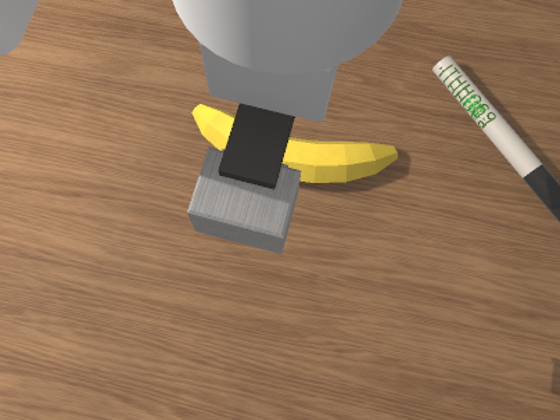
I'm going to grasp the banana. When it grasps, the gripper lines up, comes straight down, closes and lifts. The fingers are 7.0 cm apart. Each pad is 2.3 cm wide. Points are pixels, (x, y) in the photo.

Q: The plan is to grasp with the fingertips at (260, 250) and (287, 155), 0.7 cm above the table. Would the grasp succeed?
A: No
